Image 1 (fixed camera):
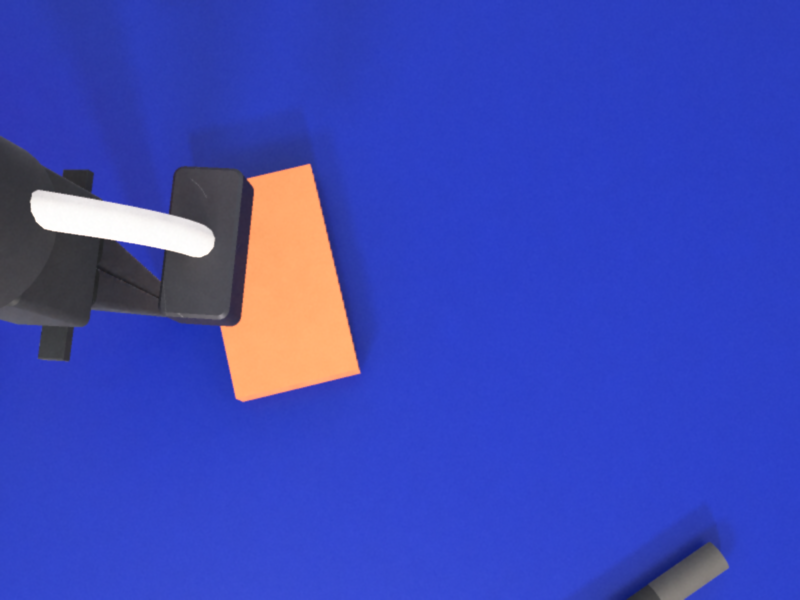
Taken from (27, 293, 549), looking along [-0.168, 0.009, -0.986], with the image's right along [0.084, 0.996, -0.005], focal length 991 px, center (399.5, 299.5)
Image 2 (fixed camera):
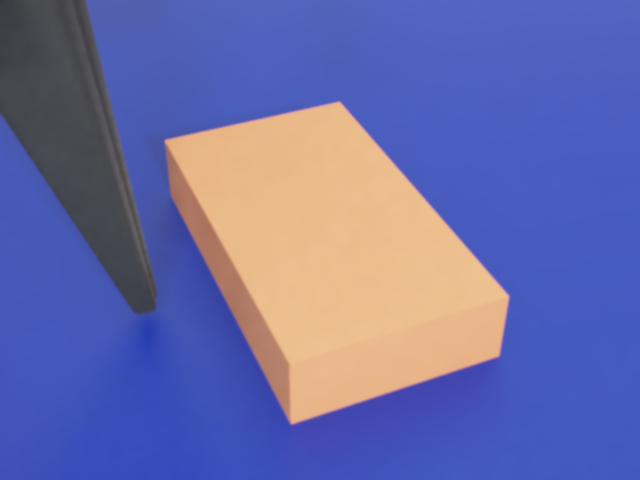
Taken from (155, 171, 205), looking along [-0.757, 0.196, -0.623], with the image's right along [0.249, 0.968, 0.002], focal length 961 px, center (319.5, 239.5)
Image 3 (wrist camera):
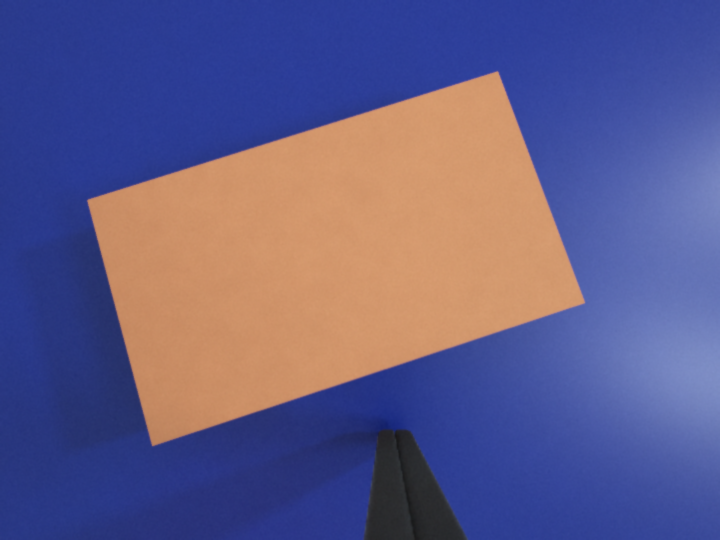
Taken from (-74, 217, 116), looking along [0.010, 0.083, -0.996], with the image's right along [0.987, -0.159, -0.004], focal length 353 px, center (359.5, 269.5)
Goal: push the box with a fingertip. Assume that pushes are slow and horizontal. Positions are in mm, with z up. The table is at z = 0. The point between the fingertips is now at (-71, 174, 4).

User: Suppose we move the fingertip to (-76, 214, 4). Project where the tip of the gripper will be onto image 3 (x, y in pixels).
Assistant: (356, 311)

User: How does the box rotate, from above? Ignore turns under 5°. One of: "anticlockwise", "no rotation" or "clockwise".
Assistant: no rotation

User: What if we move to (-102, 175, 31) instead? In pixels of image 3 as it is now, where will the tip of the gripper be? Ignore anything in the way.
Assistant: (269, 499)
